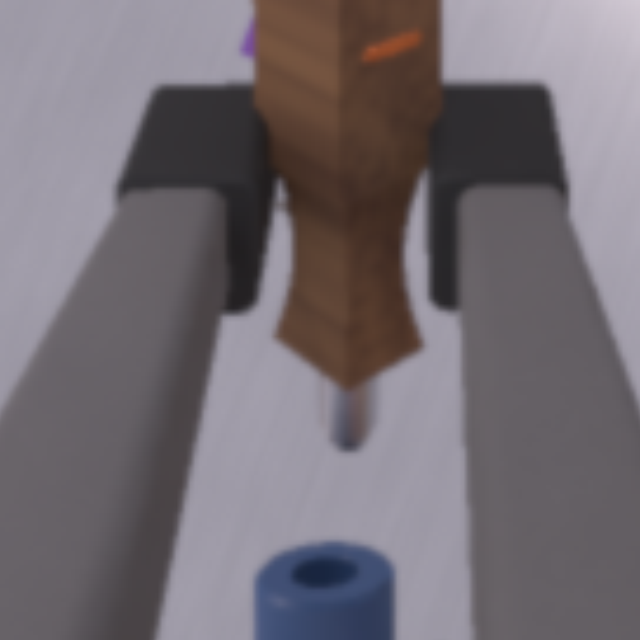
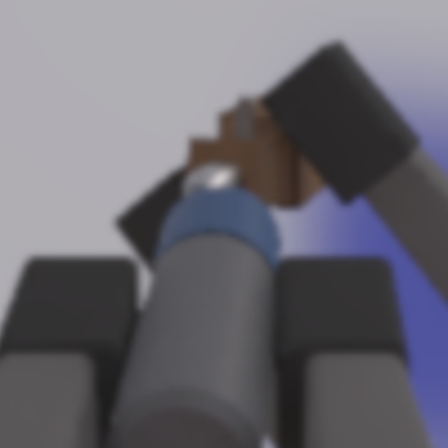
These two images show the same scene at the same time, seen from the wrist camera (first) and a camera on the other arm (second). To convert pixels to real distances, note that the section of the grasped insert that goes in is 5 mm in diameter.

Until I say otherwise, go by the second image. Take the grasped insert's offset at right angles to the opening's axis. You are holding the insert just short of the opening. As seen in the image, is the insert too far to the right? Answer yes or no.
No
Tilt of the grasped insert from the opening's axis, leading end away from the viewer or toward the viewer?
toward
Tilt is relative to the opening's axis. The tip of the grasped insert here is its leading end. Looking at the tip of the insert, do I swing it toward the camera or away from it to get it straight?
Away
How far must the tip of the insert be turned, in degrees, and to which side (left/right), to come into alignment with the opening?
13 degrees, right
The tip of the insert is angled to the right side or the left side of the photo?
It is angled to the left side.
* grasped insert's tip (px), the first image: (349, 441)
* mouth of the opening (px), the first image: (324, 571)
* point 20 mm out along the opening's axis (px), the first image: (323, 309)
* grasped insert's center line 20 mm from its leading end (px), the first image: (348, 216)
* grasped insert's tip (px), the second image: (200, 197)
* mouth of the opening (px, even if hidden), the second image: (222, 240)
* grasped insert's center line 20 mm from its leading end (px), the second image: (247, 167)
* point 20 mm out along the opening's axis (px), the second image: (236, 160)
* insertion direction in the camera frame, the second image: [-0.05, 0.18, -0.98]
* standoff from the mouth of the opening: 9 mm
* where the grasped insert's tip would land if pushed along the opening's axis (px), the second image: (191, 235)
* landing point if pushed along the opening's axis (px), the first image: (349, 557)
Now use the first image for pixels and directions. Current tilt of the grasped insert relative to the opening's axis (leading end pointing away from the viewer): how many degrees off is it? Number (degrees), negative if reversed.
17
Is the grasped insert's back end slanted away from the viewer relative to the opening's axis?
no
